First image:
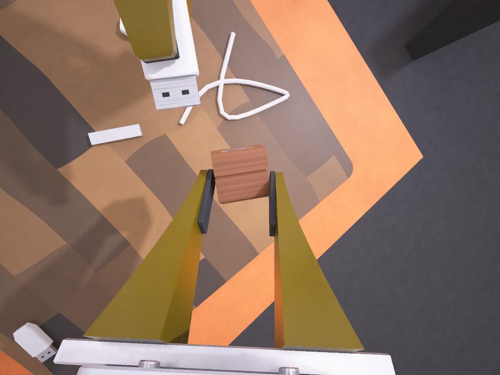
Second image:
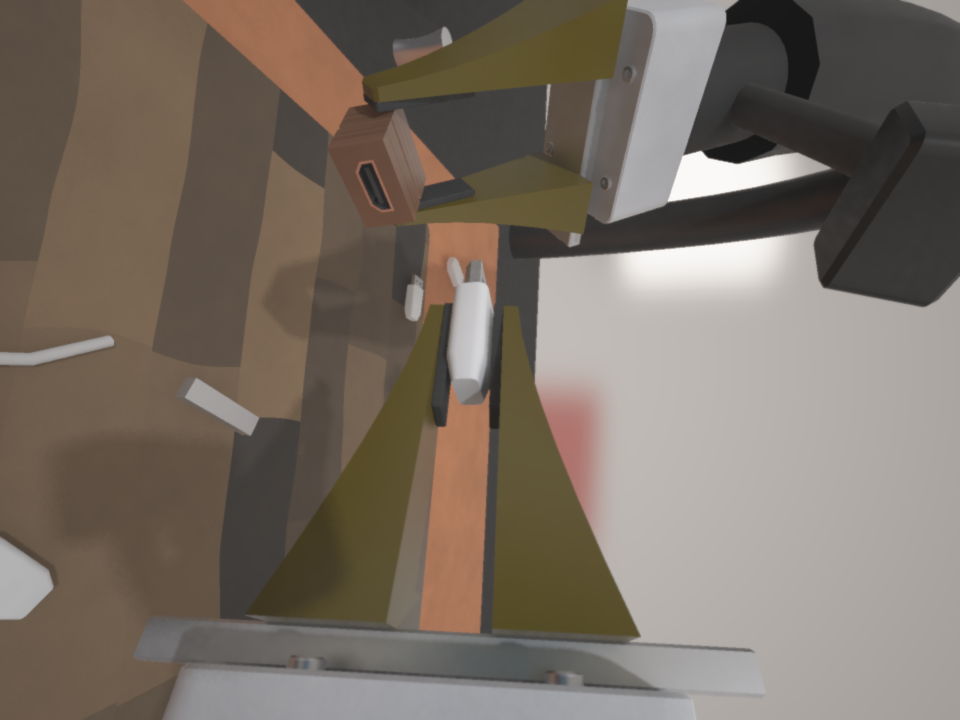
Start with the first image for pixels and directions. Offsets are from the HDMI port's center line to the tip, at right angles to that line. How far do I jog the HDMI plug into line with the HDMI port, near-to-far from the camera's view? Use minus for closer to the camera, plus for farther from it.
+27.5 mm
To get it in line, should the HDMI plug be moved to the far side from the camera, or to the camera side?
To the far side from the camera, 27.5 mm.
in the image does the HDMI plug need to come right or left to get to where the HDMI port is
right
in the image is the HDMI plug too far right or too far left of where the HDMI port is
too far left
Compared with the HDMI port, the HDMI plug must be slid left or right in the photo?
Right
